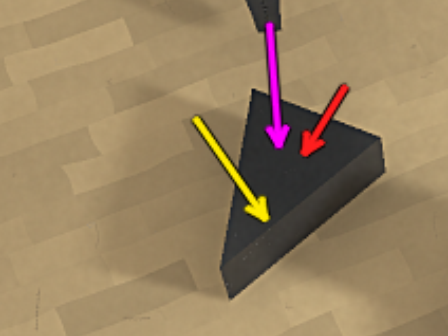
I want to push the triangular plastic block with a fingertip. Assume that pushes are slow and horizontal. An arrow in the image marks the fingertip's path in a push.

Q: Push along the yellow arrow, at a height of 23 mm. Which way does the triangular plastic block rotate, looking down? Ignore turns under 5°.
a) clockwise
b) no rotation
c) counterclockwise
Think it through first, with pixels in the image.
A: The push goes from (196, 119) to (264, 217).
In the image, it goes mostly down.
The center of mass is at (289, 180). Projected to the push's height, it's at (286, 170).
The push's line passes left of the center of mass.
Pushing down, left of the center of mass, turns it counterclockwise.
Answer: c
